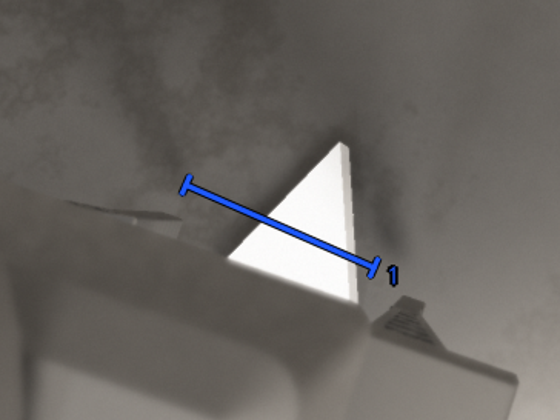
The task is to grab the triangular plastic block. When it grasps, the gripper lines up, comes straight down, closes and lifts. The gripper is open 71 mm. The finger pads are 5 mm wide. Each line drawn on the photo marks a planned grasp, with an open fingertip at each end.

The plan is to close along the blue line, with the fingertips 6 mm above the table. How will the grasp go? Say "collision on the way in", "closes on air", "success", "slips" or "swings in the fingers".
success
